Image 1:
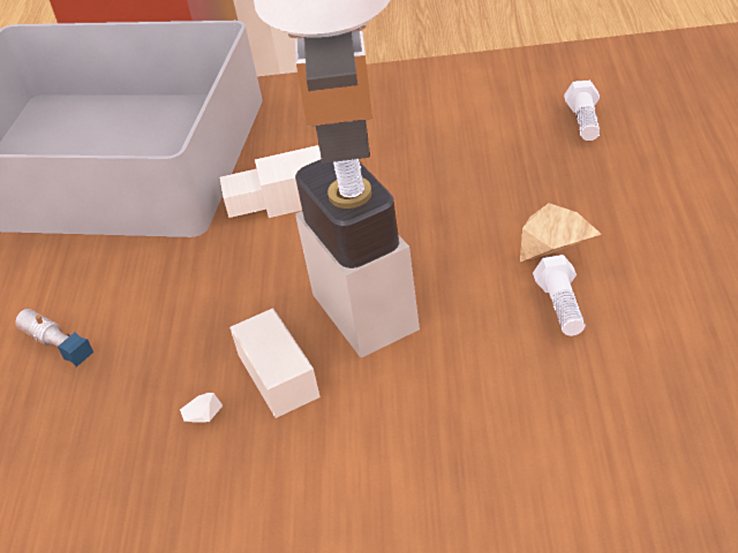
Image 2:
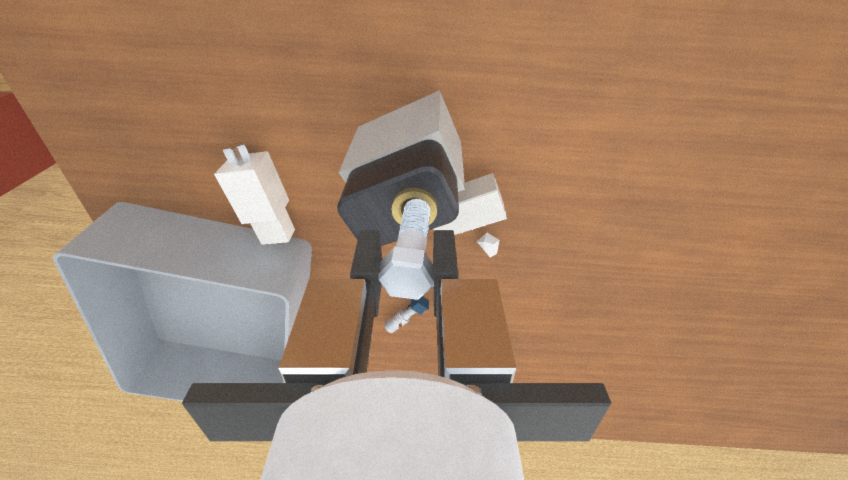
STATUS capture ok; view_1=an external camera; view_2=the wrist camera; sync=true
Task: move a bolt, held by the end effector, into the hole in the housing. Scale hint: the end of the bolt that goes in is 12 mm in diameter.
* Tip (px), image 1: [352, 190]
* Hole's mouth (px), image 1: [349, 189]
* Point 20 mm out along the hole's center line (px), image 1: [343, 155]
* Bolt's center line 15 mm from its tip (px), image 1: [346, 164]
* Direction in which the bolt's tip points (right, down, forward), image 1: [0.15, 0.75, 0.65]
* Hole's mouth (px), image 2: [414, 211]
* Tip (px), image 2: [417, 209]
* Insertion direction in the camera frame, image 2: [0.04, -0.63, 0.78]
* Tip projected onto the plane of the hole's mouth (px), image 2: [417, 208]
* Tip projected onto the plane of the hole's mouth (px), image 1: [352, 191]
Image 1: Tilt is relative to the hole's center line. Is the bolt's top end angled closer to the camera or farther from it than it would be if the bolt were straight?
It's angled farther from the camera.
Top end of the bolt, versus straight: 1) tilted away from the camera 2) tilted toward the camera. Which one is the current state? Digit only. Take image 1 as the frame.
1
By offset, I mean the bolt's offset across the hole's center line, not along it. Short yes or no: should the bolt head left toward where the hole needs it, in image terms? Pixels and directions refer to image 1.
Yes
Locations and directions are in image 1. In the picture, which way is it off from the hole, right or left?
right
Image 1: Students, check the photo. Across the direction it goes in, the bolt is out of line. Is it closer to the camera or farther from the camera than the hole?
Closer
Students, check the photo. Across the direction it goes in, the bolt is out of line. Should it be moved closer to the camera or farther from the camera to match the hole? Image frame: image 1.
Farther
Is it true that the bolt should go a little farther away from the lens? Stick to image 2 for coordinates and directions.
Yes
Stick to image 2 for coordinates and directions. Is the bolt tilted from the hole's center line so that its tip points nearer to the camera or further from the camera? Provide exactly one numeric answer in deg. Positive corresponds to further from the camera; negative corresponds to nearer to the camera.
-2
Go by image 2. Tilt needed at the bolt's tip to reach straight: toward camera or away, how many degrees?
Away, 2°
